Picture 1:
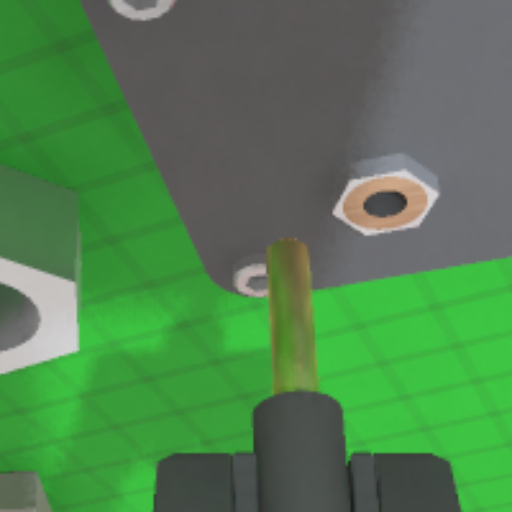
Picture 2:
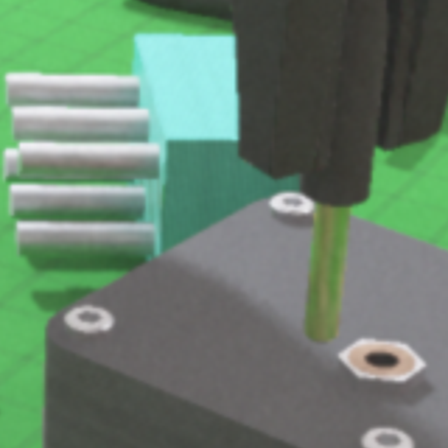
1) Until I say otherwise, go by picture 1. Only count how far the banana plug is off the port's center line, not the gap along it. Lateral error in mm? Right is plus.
-10 mm
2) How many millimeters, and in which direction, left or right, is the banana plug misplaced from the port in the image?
10 mm, left
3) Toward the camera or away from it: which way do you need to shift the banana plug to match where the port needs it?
Away
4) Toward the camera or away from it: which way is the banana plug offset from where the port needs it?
Toward
